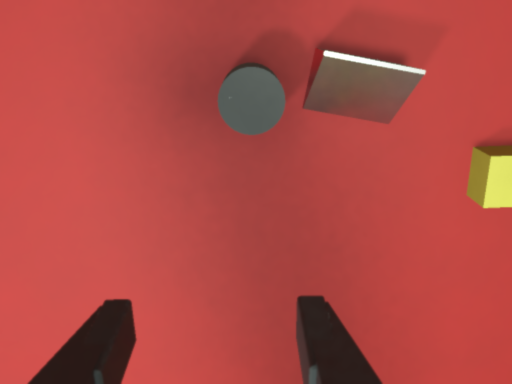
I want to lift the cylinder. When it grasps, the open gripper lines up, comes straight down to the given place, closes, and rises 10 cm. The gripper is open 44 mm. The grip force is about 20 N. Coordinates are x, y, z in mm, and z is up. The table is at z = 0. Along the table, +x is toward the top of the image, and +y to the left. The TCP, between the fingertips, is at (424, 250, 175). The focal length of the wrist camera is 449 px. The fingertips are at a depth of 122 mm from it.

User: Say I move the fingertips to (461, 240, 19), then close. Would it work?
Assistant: Yes
